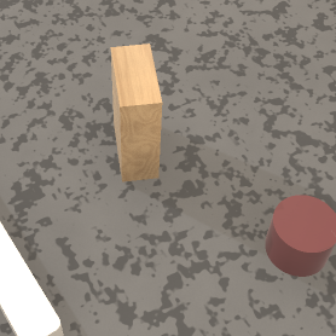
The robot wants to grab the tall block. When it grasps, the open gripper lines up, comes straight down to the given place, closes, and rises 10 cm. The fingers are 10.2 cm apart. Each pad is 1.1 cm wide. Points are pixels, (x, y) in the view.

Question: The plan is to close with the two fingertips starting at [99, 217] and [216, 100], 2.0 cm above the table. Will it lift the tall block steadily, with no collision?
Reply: No
